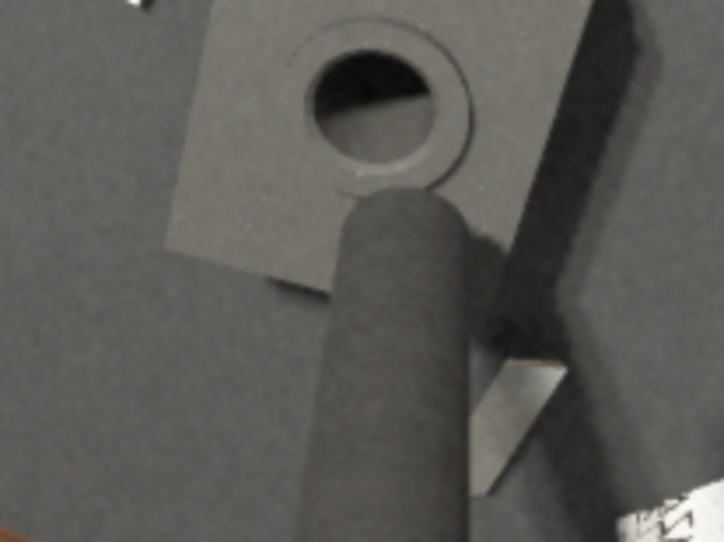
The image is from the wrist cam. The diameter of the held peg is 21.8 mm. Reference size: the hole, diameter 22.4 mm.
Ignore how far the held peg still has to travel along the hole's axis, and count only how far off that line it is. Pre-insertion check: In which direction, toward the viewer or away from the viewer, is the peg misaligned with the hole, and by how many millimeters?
Away from the viewer, 8 mm
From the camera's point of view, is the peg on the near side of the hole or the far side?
The far side.
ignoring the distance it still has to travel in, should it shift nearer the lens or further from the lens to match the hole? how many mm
nearer the lens, 8 mm
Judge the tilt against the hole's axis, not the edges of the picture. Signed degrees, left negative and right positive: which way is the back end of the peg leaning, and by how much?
+4°
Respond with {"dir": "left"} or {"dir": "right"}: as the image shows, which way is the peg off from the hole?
{"dir": "right"}
